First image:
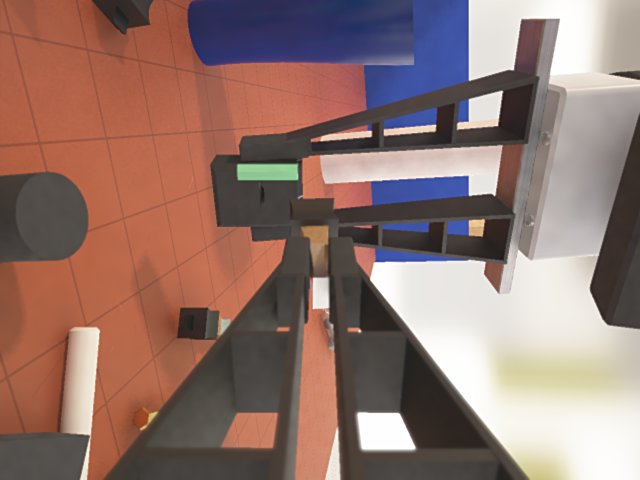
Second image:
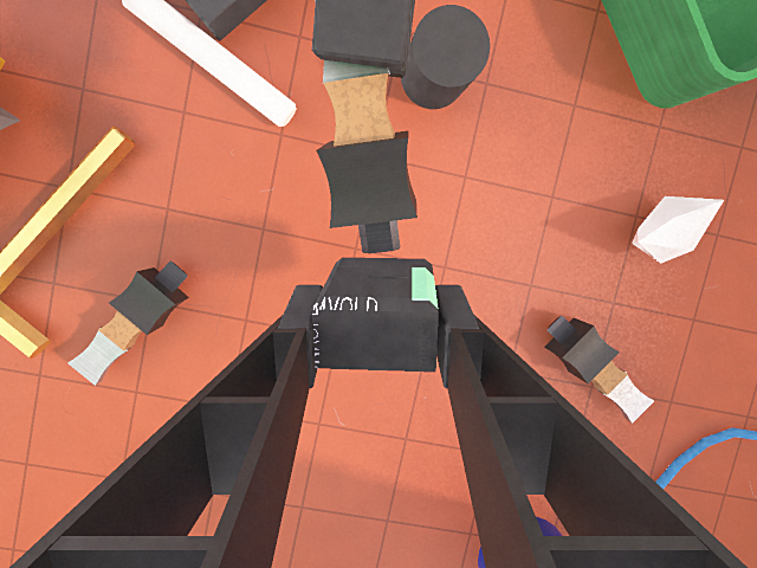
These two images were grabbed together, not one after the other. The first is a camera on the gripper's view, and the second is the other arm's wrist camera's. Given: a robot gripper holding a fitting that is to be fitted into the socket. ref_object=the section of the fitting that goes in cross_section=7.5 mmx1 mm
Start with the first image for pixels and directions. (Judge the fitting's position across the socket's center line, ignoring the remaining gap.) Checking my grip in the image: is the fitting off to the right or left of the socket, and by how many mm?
Right, 18.6 mm
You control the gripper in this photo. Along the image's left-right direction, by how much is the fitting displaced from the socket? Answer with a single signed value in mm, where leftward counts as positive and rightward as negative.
-18.6 mm
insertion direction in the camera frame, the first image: [-0.04, -0.46, 0.89]
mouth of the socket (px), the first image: (262, 194)
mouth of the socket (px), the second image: (386, 277)
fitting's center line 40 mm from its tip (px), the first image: (319, 276)
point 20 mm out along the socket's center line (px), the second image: (387, 192)
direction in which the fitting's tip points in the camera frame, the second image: [0.13, 0.93, 0.35]
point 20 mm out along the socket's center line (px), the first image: (257, 215)
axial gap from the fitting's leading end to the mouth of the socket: 11.3 mm
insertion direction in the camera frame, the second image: [0.00, 0.95, 0.32]
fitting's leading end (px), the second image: (381, 251)
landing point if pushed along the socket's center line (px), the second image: (381, 306)
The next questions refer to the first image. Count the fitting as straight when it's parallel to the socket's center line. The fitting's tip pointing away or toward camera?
toward
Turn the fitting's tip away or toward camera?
away
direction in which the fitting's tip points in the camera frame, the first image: [-0.08, -0.58, 0.81]
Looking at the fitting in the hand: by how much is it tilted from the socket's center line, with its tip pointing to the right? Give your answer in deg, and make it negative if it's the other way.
-3
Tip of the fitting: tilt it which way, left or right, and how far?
3° to the right
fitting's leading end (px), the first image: (310, 206)
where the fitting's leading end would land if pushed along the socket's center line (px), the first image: (310, 195)
